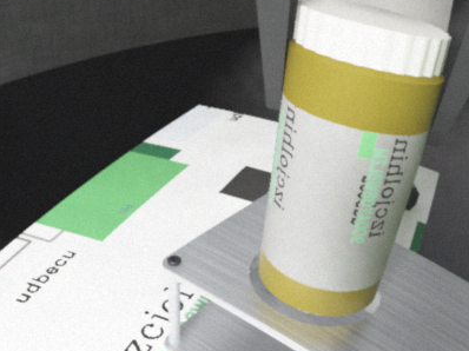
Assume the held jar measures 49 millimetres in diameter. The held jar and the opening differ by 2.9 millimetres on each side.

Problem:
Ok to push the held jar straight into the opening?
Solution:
Yes. It's lined up and straight, so slide it straight in.
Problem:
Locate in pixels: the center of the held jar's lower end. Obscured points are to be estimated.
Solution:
(317, 278)
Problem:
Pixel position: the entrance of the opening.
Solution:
(316, 279)
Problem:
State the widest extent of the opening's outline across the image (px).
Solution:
134 px
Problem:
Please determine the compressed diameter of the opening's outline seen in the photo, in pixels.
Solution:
82 px
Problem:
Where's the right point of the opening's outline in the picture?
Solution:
(380, 296)
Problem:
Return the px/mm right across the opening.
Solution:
2.5
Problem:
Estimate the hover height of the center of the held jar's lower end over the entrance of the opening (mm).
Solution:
0 mm
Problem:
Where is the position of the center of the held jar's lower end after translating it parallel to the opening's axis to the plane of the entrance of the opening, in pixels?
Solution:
(317, 278)
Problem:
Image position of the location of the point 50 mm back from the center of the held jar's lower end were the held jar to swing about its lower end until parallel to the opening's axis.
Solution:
(342, 170)
